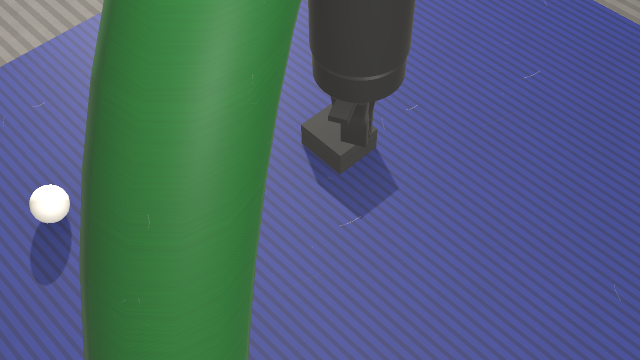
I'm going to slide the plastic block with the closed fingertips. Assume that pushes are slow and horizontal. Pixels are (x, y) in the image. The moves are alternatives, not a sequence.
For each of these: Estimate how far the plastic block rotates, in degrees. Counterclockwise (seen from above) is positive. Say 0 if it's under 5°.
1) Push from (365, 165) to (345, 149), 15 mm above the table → -11
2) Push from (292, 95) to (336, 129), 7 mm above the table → -10
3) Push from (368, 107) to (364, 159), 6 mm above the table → -42
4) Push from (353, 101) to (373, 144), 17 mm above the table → -20
